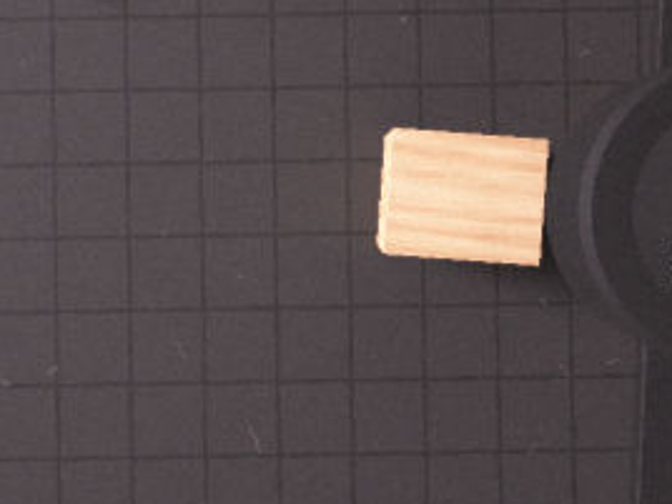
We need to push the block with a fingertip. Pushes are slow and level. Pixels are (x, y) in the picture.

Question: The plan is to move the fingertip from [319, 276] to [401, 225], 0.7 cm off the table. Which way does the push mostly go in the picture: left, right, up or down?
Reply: right

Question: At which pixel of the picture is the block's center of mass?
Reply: [456, 195]

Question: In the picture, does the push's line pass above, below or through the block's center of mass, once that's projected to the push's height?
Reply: Through it

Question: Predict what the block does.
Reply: It slides along with almost no turn.
